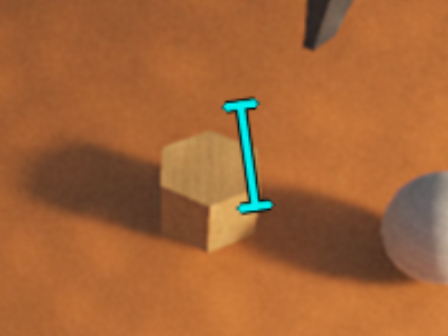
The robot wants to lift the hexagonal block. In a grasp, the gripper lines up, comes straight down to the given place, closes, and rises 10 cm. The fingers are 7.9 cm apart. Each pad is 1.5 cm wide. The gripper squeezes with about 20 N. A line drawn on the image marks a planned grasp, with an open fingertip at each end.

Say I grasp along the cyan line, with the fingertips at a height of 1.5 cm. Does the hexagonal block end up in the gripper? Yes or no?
No
